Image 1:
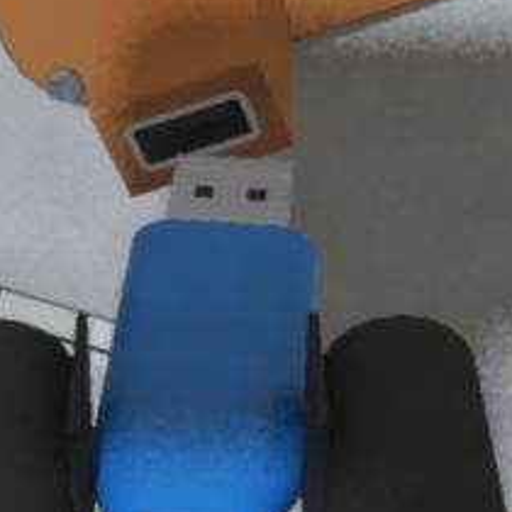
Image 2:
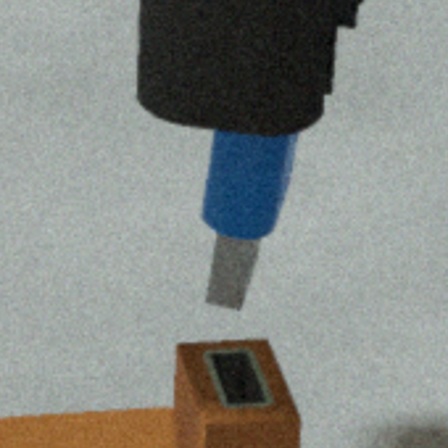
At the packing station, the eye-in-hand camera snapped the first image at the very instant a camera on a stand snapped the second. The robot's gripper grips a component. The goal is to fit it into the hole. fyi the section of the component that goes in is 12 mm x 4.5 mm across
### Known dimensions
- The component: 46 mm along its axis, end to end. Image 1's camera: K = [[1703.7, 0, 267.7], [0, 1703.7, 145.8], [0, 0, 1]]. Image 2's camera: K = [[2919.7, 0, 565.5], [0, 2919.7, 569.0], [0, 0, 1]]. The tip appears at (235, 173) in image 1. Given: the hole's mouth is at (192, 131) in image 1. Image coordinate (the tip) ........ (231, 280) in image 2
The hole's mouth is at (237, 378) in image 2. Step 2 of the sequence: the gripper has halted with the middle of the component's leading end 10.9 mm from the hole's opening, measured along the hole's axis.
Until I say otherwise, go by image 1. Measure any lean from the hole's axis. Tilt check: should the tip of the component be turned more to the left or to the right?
left
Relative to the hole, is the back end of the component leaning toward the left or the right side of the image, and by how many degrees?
Toward the left side, 5.3 degrees
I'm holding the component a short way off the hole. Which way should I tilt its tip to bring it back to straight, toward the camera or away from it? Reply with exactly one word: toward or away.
away
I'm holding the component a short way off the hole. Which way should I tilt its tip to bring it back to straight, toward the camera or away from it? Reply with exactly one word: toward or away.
away
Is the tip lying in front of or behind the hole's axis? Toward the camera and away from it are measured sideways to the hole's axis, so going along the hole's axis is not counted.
In front
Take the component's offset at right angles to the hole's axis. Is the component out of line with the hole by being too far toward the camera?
Yes
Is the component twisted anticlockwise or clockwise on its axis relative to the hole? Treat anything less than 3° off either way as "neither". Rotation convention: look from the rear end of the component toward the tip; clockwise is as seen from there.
Clockwise
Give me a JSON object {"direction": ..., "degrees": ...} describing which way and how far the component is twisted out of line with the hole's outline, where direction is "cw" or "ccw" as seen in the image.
{"direction": "cw", "degrees": 21.4}
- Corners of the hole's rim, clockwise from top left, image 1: (131, 131), (238, 96), (253, 132), (148, 166)
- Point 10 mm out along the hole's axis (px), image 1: (191, 184)
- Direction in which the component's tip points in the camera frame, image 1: [0.08, -0.64, 0.77]
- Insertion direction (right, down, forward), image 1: [-0.02, -0.55, 0.84]
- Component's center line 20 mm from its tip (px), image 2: (254, 144)
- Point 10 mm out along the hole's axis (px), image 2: (241, 307)
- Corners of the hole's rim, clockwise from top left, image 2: (208, 354), (246, 351), (267, 402), (228, 405)
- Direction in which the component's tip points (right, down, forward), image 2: [-0.21, 0.75, 0.63]
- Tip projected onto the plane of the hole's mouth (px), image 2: (227, 357)
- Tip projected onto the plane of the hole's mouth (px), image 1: (235, 115)
